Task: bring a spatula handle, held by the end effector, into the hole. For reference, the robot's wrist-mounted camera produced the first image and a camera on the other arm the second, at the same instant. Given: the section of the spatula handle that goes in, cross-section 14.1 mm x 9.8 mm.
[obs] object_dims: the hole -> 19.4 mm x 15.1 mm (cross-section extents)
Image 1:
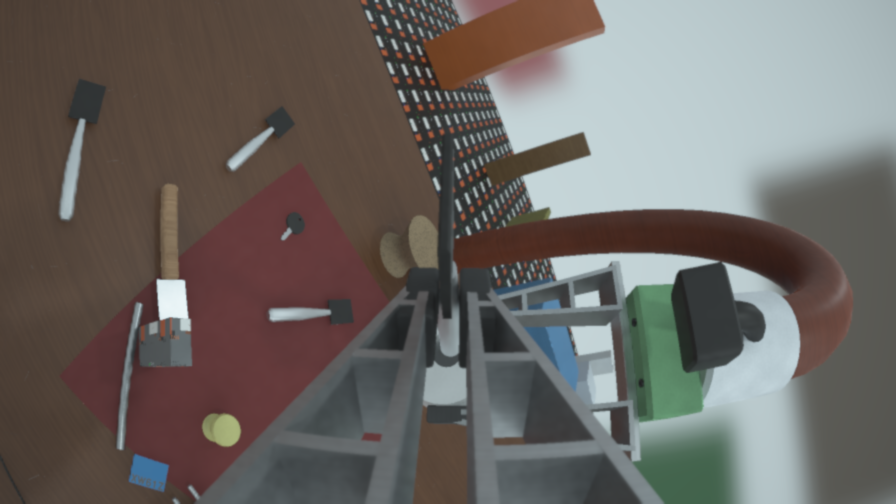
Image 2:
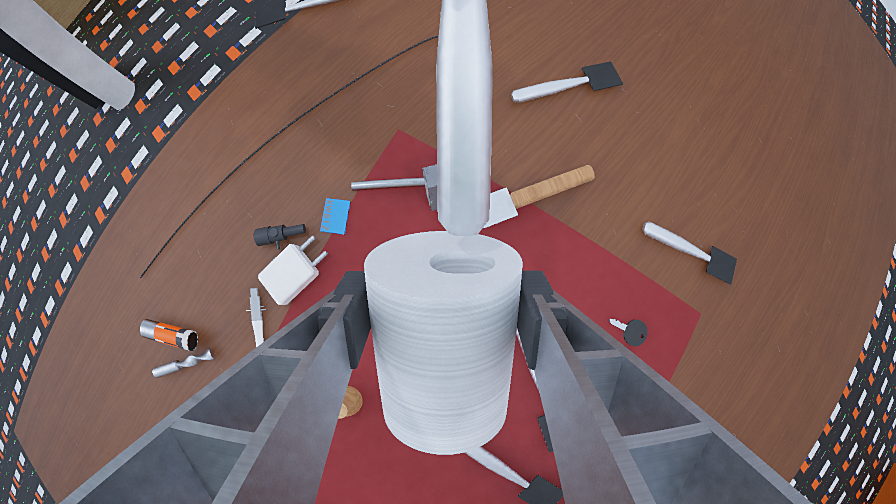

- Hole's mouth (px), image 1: (446, 349)
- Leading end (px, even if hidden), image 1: (450, 344)
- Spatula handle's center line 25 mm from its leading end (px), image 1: (450, 330)
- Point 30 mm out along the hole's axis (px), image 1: (445, 334)
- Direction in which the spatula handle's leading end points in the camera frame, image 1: [0.01, 0.46, 0.89]
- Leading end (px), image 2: (463, 232)
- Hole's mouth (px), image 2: (462, 261)
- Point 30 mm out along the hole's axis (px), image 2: (463, 159)
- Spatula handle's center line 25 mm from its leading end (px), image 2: (464, 141)
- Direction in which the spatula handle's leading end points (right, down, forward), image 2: [0.00, 0.92, 0.40]
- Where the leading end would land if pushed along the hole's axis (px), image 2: (463, 264)
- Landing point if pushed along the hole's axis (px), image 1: (450, 349)
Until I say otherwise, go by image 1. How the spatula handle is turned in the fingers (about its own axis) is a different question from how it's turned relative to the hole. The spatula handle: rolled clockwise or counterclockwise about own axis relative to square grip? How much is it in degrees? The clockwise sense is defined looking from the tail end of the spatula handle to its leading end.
0 degrees
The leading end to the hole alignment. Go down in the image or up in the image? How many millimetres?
0.1 mm down
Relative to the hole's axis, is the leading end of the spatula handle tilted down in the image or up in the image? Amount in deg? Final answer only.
0 degrees
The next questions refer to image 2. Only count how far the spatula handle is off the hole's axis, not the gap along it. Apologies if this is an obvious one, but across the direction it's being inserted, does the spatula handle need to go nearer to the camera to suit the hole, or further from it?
further
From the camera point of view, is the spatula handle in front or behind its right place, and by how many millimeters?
In front, 2.1 mm
